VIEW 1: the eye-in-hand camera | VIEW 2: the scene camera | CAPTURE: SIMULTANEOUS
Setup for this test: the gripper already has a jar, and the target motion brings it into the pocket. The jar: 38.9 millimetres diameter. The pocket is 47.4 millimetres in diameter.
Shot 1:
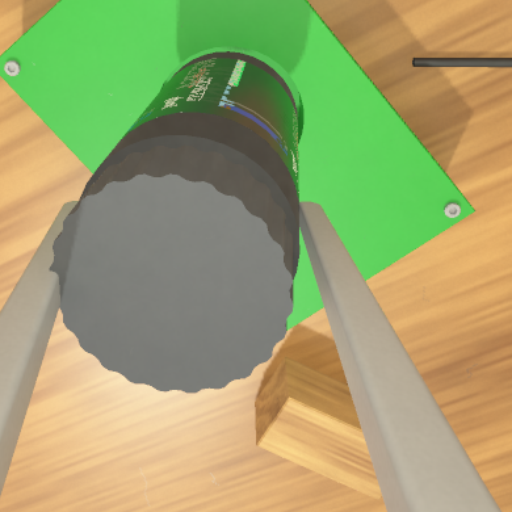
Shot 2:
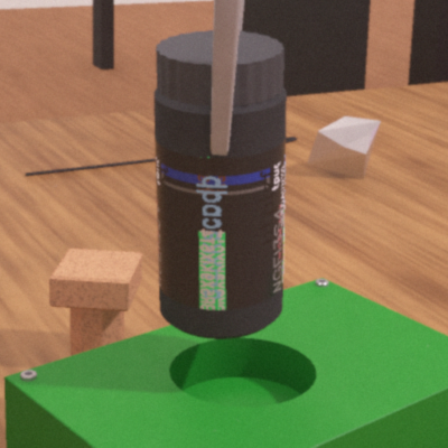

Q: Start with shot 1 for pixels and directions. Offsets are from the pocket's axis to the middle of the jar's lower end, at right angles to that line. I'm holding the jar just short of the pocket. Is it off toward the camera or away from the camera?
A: It's off toward the camera.
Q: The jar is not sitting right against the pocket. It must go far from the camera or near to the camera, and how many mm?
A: Far from the camera, by 7.6 mm.
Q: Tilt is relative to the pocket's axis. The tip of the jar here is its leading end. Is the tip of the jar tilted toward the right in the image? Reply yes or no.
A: yes
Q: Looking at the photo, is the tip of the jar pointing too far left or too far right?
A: It's pointing too far right.
